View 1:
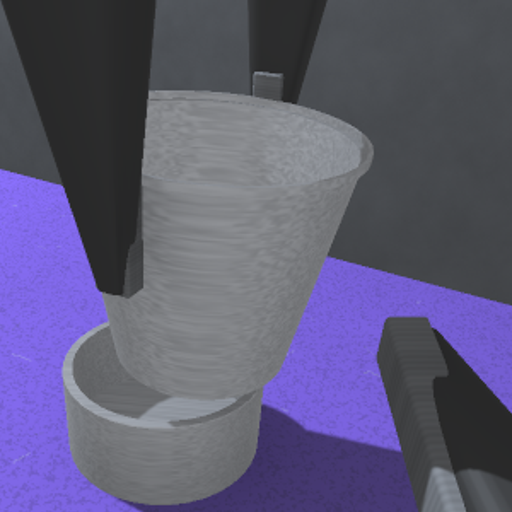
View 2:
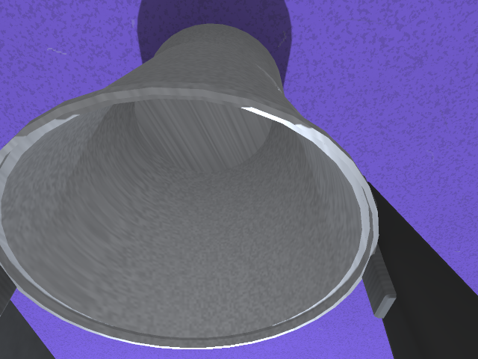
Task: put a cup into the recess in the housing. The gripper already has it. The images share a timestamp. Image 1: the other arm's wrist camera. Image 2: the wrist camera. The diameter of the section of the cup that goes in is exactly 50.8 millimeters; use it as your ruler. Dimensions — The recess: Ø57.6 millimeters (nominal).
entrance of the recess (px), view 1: (165, 361)
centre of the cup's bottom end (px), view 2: (204, 115)
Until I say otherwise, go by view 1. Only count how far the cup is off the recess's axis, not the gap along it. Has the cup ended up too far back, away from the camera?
No
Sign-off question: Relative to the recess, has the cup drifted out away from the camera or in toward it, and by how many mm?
In toward the camera, 4.7 mm
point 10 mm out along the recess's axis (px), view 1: (165, 334)
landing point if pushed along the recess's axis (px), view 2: (206, 102)
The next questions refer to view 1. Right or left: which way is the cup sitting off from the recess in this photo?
right
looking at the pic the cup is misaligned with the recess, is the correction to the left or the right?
to the left
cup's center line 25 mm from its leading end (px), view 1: (206, 271)
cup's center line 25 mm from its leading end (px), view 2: (200, 155)
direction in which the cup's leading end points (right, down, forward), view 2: [-0.03, -0.63, 0.78]
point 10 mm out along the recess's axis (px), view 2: (209, 143)
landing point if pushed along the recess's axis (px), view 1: (199, 370)
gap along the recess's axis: 9.8 mm
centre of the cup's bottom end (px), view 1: (201, 344)
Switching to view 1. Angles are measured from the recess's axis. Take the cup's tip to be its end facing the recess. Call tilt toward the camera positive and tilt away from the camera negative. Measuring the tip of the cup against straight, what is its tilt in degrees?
-3°
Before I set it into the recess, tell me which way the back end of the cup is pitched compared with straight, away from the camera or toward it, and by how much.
Toward the camera by 3°
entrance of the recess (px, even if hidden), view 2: (210, 128)
